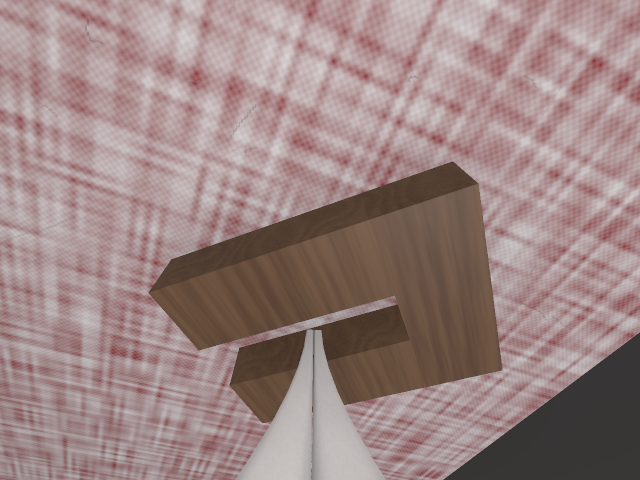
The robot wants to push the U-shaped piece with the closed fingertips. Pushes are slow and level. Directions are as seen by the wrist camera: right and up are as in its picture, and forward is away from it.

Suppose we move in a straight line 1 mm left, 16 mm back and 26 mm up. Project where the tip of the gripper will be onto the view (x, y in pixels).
(310, 268)

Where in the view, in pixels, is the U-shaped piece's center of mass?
(349, 313)

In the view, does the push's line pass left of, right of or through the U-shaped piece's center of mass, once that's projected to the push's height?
Left of it

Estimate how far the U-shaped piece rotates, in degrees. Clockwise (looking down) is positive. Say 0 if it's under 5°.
17

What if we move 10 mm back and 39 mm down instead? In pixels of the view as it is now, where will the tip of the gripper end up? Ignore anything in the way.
(313, 463)

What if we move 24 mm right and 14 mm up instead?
(381, 296)

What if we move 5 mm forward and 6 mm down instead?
(314, 349)
